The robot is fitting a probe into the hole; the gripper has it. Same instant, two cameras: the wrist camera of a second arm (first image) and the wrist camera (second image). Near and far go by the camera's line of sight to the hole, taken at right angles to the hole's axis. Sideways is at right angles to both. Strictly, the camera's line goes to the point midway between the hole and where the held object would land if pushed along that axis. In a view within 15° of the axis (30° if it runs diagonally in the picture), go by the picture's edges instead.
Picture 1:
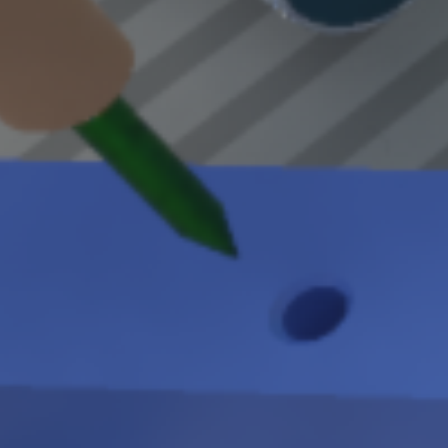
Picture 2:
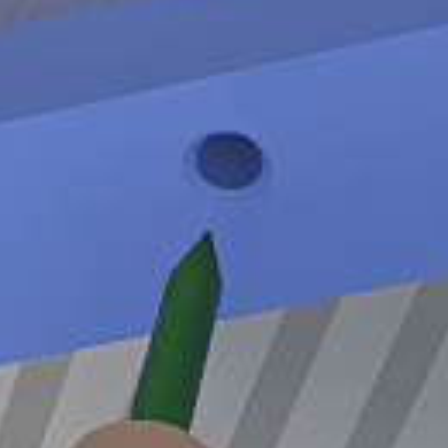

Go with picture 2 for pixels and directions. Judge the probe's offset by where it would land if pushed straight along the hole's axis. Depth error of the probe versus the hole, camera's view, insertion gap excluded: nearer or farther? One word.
nearer
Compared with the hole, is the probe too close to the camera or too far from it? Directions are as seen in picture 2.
Too close
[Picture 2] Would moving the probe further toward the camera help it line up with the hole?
No
